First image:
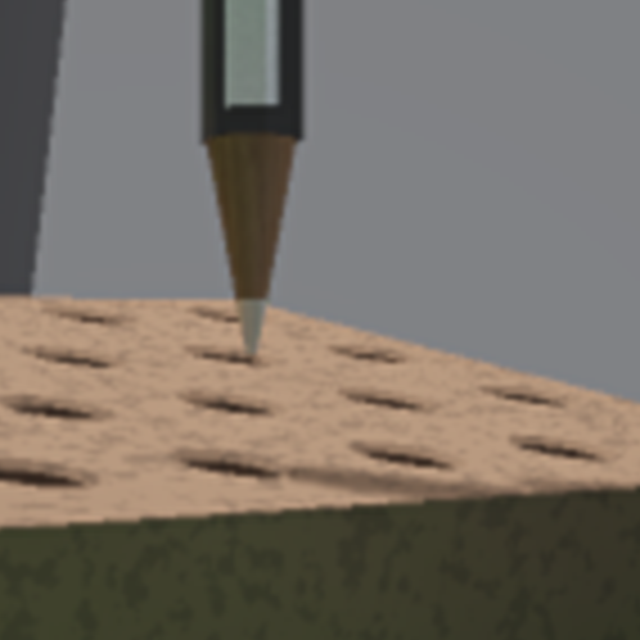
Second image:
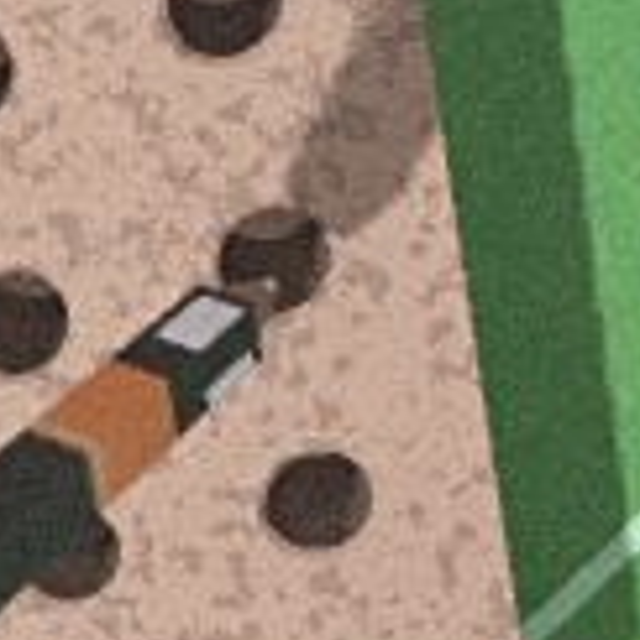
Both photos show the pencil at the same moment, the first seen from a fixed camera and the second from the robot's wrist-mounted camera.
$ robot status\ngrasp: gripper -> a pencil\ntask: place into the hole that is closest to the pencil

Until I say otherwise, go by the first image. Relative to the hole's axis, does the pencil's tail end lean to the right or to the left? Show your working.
Leading end at (251, 354)
30 mm back along its center line: (251, 32)
If it were straight, that would be at (297, 27)
The difference has a component of 45.3 px to the left
At about 10.78 px/mm, that's 45.3 / 10.78 = 4.2 mm
Its tail end leans asin(4.2 / 30) = 8° that way, so its leading end points to the right
Answer: left
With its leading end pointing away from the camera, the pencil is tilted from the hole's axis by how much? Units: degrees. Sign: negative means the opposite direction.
-15
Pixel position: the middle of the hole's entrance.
(232, 463)
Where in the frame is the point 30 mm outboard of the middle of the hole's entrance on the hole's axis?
(277, 141)
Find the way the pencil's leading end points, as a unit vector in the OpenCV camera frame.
[0.00, 1.00, 0.03]
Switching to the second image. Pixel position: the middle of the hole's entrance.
(274, 263)
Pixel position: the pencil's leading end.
(271, 284)
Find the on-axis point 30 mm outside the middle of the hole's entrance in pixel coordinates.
(282, 353)
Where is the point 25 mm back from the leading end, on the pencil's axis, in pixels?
(191, 354)
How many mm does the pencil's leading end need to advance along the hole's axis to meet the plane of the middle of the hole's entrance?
10.3 mm
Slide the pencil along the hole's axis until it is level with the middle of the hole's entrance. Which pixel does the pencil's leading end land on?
(268, 255)
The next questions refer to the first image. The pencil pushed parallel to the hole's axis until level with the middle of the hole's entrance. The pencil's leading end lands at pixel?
(236, 462)
